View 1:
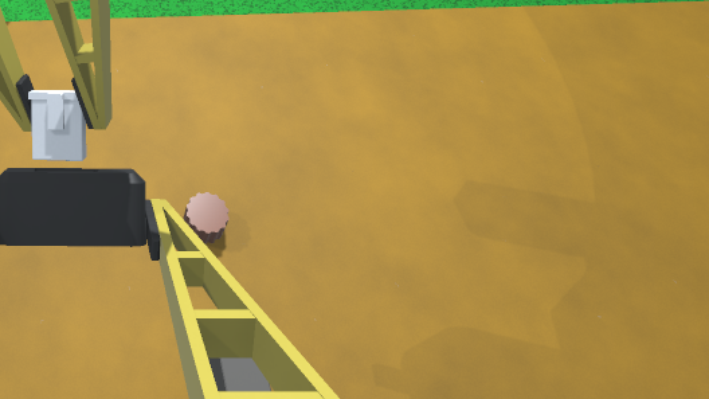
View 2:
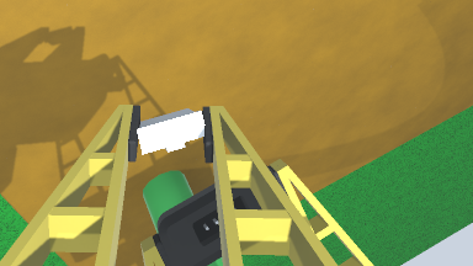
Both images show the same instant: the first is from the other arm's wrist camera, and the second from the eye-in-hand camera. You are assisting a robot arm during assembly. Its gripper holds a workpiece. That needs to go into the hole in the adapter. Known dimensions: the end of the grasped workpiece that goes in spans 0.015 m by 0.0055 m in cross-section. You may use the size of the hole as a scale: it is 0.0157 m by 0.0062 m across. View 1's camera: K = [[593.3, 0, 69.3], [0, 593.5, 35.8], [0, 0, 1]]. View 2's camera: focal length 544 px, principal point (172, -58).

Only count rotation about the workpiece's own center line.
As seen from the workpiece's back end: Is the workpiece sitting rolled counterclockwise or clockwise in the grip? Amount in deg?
15.6° counterclockwise
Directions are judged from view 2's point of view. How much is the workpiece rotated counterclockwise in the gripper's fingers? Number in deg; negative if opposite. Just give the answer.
15.6
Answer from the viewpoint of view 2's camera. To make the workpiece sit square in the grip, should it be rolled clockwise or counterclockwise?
clockwise
